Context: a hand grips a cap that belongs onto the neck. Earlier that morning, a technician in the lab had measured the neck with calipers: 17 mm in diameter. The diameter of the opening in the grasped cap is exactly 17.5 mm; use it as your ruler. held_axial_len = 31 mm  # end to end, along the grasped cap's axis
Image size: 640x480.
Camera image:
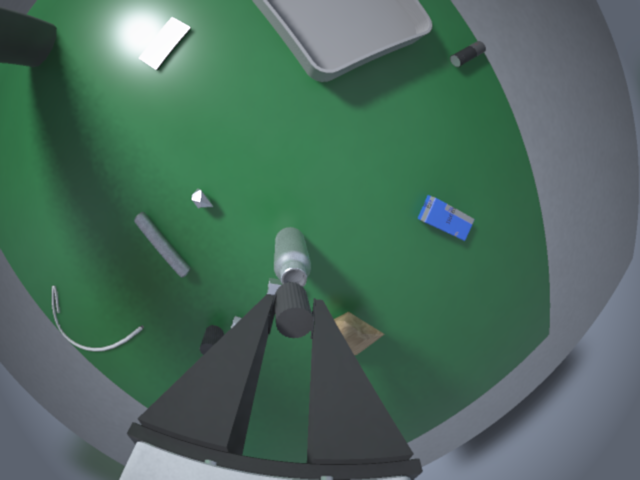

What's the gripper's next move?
Swing the cap's back end 2 deg away from the viewer, pivoting on its leading end. Move the cap 3 mm to the right and 10 mm toward the viewer. Then slide it straight on.
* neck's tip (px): (294, 279)
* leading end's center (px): (290, 296)
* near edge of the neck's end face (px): (293, 268)
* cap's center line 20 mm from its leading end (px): (293, 312)
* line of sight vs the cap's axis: 29 deg
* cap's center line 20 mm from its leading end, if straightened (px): (292, 314)
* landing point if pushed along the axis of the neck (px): (290, 293)
